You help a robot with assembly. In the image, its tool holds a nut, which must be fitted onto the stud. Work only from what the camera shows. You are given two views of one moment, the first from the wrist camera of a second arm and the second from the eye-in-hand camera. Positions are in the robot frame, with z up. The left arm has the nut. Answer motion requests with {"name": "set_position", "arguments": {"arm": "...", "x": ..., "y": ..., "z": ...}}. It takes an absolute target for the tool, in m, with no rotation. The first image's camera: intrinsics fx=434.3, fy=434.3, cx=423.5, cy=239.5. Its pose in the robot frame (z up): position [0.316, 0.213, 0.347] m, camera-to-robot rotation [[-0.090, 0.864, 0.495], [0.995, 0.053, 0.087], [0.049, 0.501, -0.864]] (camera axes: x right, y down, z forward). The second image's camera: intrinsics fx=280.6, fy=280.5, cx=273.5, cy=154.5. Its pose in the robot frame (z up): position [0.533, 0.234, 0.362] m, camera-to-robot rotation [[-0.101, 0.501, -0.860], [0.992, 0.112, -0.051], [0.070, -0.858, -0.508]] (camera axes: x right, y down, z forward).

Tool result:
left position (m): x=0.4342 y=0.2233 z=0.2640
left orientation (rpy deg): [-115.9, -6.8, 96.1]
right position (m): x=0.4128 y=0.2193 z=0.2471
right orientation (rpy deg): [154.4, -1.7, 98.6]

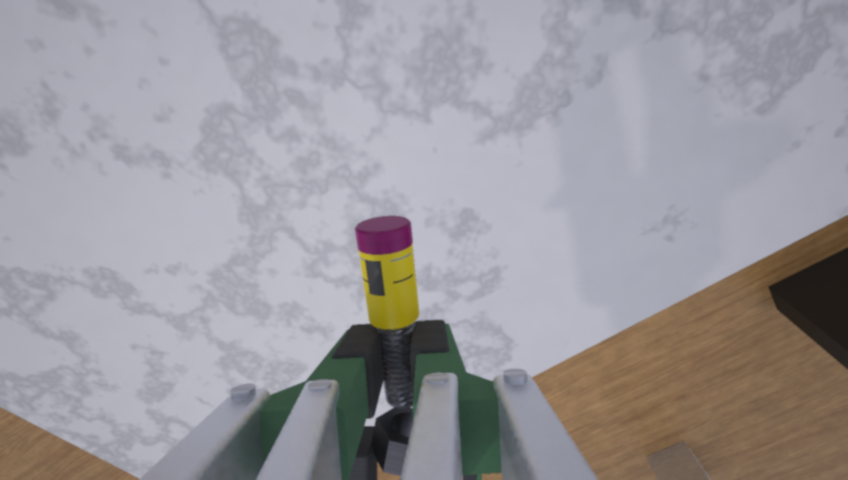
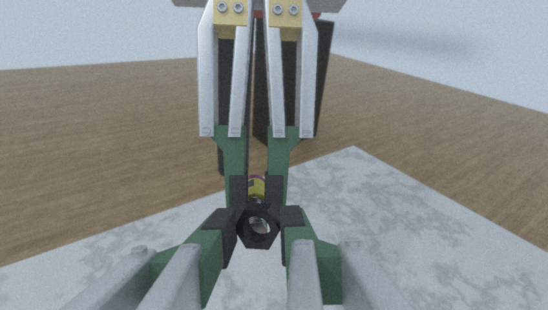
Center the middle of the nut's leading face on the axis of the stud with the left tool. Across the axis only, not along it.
{"name": "set_position", "arguments": {"arm": "left", "x": 0.4362, "y": 0.2215, "z": 0.2553}}
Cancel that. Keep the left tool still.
{"name": "set_position", "arguments": {"arm": "left", "x": 0.4342, "y": 0.2233, "z": 0.2640}}
